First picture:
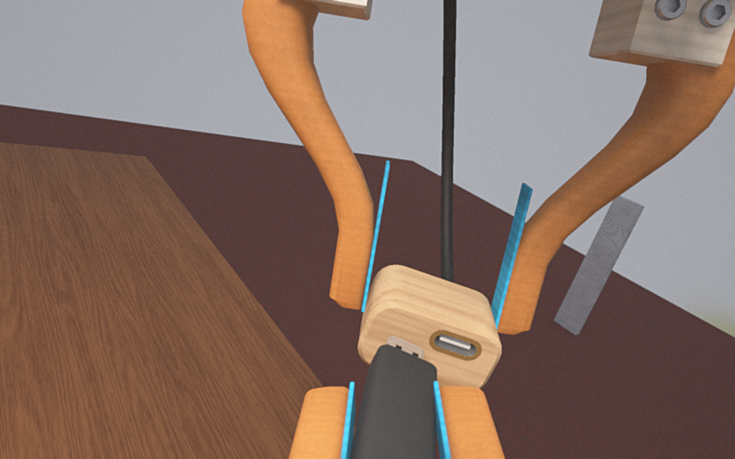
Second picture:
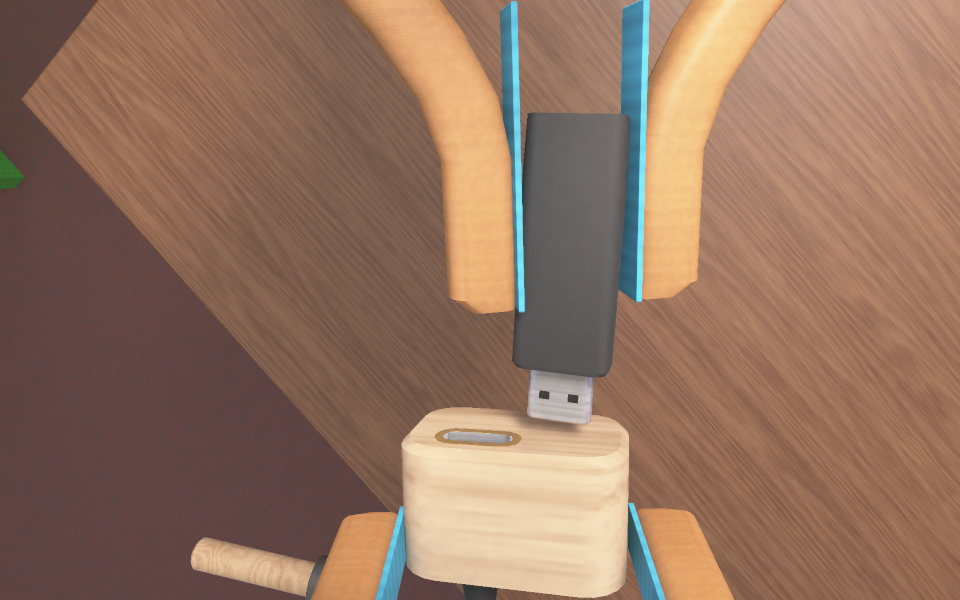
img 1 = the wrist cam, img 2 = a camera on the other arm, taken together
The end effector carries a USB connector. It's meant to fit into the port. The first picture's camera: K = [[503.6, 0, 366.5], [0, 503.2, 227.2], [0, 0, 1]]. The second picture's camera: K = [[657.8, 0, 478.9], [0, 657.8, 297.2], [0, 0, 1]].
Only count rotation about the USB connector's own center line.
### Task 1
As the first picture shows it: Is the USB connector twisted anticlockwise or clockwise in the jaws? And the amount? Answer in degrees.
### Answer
25° clockwise
